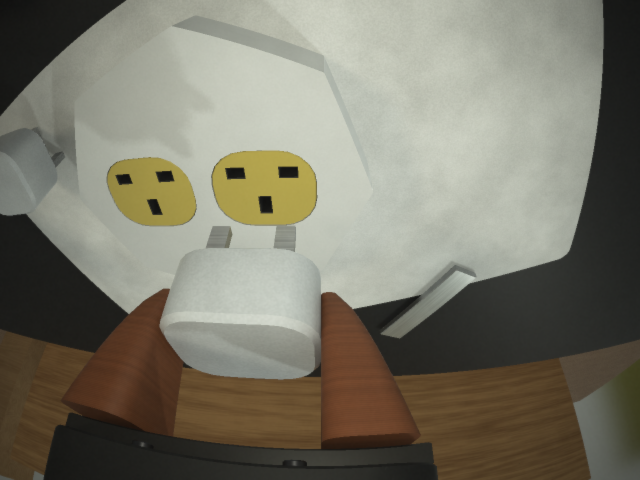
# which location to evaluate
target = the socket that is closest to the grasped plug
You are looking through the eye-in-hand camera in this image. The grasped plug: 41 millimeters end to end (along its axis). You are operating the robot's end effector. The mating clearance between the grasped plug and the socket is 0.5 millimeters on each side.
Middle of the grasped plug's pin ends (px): (257, 248)
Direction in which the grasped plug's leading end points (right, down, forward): [0.00, -0.71, 0.71]
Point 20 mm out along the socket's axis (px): (257, 223)
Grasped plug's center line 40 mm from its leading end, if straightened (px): (241, 350)
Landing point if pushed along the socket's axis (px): (268, 193)
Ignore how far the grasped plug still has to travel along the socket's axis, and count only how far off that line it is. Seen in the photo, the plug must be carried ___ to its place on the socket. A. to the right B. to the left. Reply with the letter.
B
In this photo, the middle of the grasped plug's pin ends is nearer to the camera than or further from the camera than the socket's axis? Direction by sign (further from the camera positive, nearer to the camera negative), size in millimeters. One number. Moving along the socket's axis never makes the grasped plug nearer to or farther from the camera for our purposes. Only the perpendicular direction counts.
+0.6
